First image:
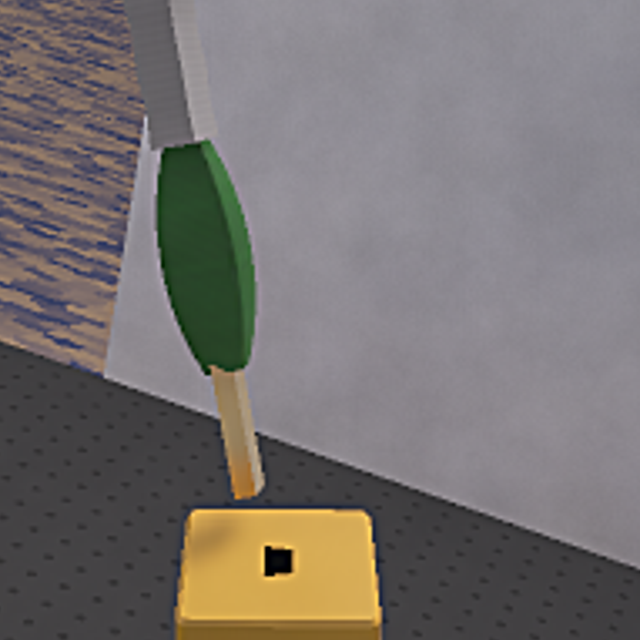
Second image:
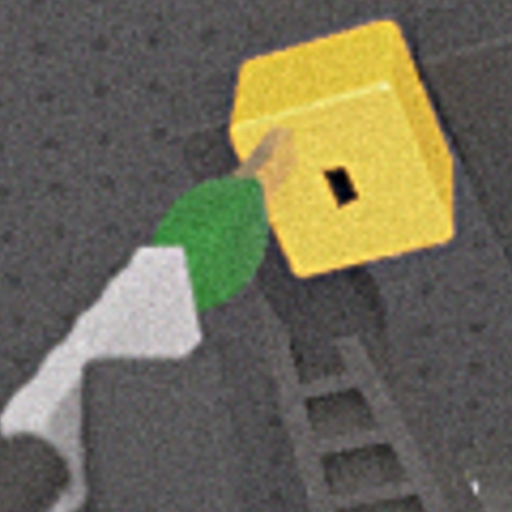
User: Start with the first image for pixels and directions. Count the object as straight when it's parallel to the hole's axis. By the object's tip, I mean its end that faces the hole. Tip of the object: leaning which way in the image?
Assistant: Right
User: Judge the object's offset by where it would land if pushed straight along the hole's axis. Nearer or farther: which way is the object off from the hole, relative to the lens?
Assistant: Farther
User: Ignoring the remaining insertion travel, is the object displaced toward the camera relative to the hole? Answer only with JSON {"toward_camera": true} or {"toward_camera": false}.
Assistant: {"toward_camera": false}
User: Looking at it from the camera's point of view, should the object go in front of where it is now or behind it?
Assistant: front
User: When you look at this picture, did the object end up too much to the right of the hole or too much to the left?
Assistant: left
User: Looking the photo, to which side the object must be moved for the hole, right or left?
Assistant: Right
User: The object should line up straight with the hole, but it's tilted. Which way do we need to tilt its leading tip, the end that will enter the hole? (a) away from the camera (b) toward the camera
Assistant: a
